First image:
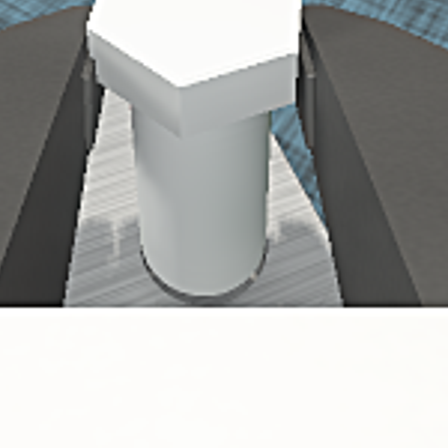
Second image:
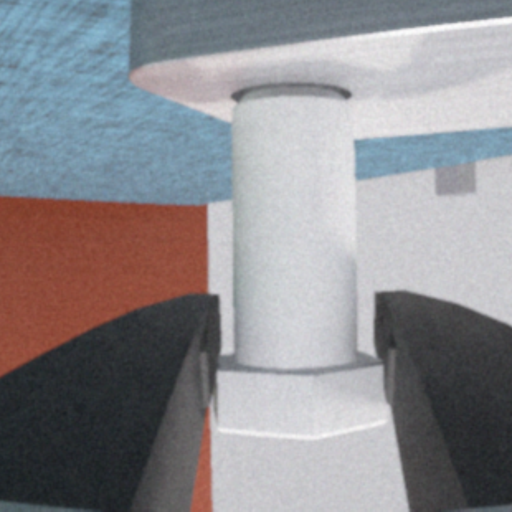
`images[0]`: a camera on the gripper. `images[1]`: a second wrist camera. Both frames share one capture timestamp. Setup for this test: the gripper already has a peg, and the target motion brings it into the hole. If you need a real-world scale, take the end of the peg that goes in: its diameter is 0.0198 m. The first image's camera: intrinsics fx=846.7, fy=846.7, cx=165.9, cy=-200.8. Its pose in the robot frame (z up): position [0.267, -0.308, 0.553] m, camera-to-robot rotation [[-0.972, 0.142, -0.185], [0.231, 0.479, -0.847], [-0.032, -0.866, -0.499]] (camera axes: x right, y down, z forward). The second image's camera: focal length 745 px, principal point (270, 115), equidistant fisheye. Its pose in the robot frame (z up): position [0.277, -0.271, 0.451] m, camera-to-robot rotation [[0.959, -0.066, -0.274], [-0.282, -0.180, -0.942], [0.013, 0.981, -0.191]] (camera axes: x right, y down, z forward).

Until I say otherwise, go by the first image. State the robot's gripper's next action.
It's lined up and straight, so guide it straight in.
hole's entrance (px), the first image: (203, 241)
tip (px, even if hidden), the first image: (203, 240)
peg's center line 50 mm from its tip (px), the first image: (199, 7)
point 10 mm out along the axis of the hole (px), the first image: (202, 201)
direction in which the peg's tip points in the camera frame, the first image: [0.03, 0.87, 0.50]
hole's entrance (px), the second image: (291, 96)
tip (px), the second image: (292, 97)
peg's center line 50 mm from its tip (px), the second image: (296, 403)
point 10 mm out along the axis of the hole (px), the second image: (292, 156)
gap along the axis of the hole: 0.2 mm
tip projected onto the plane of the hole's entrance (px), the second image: (292, 96)
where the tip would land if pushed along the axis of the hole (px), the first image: (203, 241)

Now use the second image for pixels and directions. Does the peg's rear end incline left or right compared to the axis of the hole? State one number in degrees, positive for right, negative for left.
0.0
